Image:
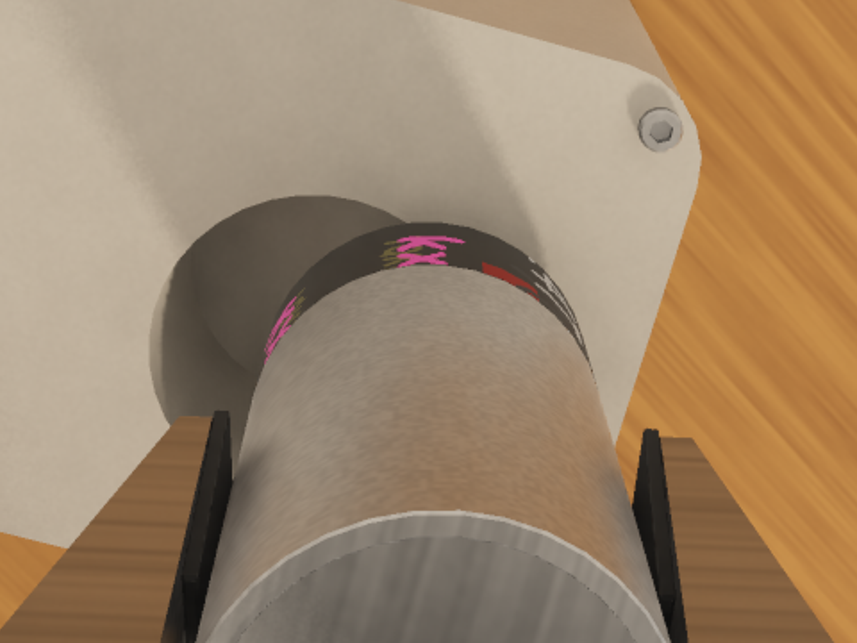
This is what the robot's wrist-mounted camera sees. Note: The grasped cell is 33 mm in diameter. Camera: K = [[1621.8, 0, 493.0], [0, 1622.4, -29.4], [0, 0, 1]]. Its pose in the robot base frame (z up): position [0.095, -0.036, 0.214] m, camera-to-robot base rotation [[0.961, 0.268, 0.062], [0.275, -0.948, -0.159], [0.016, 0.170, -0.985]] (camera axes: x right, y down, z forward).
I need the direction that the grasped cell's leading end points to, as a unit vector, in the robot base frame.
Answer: [-0.03, -0.03, -1.00]
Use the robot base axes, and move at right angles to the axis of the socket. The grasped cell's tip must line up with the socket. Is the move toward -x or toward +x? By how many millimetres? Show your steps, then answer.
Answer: Move to the right ≈ -11.6 mm, along [0.99, 0.13, 0.00]
Move away from the viewer ≈ 0.9 mm, along [0.13, -0.99, 0.00]
x: -11.6 × 0.99 + 0.9 × 0.13 = -11.4 mm
=> 11.4 mm -x
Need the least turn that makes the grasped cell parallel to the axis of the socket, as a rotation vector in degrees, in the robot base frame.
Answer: [2, -2, 0]
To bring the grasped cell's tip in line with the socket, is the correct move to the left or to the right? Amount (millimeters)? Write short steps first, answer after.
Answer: Leading end at (425, 378), socket at (314, 353)
Gap along the axis ≈ 4.3 mm
Pushed straight in, it lands at (426, 360)
Its miss has a component of 111.7 px to the right
Scale that way ≈ 9.65 px/mm
Offset = 111.7 / 9.65 = 11.6 mm
=> 11.6 mm left
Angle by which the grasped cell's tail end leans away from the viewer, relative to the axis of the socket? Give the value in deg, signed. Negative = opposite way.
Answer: -2
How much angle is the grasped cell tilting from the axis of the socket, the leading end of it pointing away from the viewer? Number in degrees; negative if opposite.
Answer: 2
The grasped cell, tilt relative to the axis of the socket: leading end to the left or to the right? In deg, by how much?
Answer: 2° left
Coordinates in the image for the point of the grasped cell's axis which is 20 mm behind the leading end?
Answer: (427, 467)
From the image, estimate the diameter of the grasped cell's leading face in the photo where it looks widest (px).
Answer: 326
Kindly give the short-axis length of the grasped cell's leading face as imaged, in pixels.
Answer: 307
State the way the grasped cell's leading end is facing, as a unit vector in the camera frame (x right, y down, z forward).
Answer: [-0.05, -0.15, 0.99]
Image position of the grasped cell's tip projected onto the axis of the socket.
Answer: (310, 371)
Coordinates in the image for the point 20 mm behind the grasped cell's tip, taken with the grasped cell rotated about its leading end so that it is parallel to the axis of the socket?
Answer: (419, 472)
